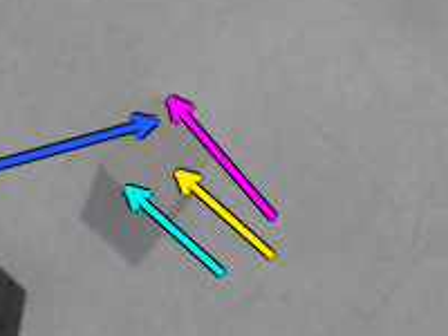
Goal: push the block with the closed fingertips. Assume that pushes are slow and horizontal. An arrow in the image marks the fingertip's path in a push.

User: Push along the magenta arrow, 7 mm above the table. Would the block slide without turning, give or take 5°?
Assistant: No
